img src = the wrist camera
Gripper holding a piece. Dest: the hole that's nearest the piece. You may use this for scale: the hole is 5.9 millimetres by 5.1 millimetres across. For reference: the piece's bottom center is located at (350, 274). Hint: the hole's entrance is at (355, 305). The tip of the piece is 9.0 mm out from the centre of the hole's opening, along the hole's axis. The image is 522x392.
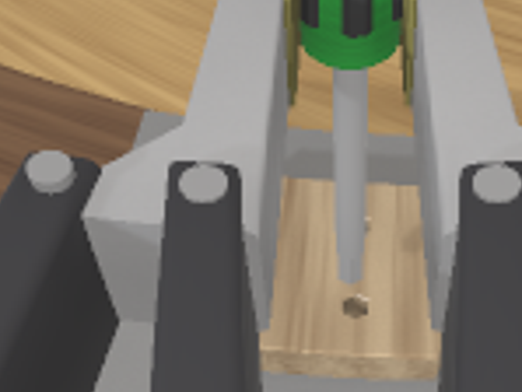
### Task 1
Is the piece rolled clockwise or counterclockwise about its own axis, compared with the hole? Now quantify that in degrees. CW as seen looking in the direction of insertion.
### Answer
Can't tell exactly from this view: probably between 2 degrees clockwise and 36 degrees counterclockwise. I'd look again from closer, or from another side.
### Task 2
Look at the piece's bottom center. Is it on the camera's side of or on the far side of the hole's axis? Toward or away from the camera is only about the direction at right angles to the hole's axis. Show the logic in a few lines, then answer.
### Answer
Bottom at (350, 274), hole at (355, 305)
Gap along the axis ≈ 9.0 mm
Pushed straight in, it lands at (347, 296)
Its miss has a component of 8.8 px away from the camera
Scale that way ≈ 3.78 px/mm
Offset = 8.8 / 3.78 = 2.3 mm
Answer: far side
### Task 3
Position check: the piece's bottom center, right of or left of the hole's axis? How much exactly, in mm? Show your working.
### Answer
Bottom at (350, 274), hole at (355, 305)
Gap along the axis ≈ 9.0 mm
Pushed straight in, it lands at (347, 296)
Its miss has a component of 9.6 px left
Scale that way ≈ 4.85 px/mm
Offset = 9.6 / 4.85 = 2.0 mm
Answer: 2.0 mm left
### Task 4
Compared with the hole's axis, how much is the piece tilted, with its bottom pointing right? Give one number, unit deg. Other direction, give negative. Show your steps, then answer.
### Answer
Bottom at (350, 274)
50 mm back along its center line: (350, 115)
If it were straight, that would be at (371, 116)
The difference has a component of 20.9 px left
At about 6.11 px/mm, that's 20.9 / 6.11 = 3.4 mm
Its upper end leans asin(3.4 / 50) = 4° that way, so its bottom points right
Answer: 4
